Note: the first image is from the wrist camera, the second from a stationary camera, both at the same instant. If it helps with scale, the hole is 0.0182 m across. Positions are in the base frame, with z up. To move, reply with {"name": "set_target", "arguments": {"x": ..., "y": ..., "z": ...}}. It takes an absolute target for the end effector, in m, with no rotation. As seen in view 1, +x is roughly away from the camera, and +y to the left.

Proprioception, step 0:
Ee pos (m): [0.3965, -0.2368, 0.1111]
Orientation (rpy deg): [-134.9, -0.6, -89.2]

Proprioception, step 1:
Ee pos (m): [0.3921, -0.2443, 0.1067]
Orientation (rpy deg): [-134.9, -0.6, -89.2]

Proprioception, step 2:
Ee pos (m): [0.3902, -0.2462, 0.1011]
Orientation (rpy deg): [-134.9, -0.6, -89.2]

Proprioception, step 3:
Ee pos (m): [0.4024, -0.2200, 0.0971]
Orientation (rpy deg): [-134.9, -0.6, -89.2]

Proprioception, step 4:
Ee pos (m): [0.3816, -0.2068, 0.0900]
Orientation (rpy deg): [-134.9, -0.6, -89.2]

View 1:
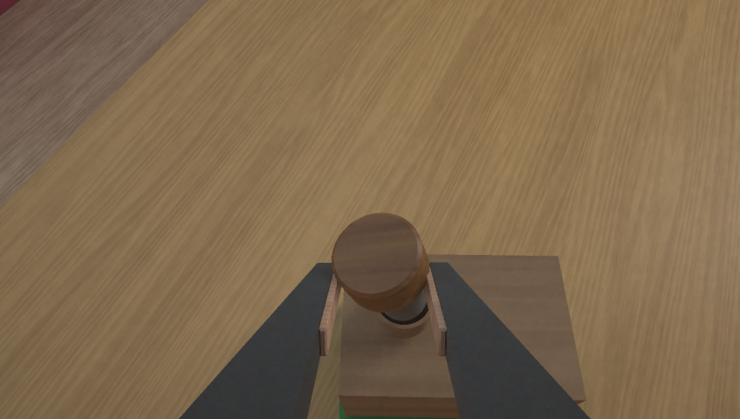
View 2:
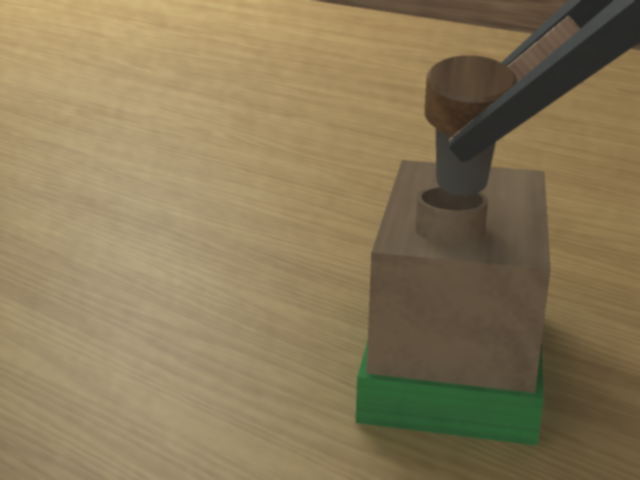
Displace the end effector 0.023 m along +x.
{"name": "set_target", "arguments": {"x": 0.4046, "y": -0.2068, "z": 0.0900}}
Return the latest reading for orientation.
[-134.9, -0.6, -89.2]
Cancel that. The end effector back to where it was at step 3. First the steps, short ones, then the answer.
Now at [0.3816, -0.2068, 0.0900]
Move by [0.0208, -0.0132, 0.0071]
x: 0.3816 + 0.0208 = 0.4024
y: -0.2068 - 0.0132 = -0.2200
z: 0.0900 + 0.0071 = 0.0971
=> {"name": "set_target", "arguments": {"x": 0.4024, "y": -0.2200, "z": 0.0971}}
